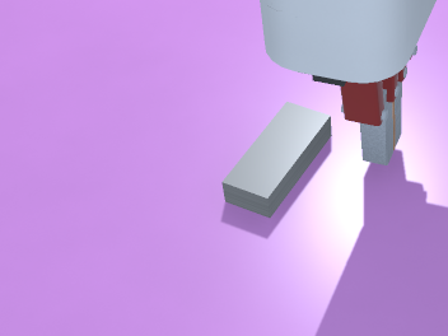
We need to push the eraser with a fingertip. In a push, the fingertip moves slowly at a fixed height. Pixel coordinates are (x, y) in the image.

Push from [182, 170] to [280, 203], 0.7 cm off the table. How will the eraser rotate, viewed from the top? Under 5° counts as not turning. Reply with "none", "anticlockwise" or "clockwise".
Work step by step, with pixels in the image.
In the image, it goes mostly right.
The center of mass is at [278, 157].
The push's line passes below the center of mass.
Pushing right, below the center of mass, turns it counterclockwise.
Answer: anticlockwise
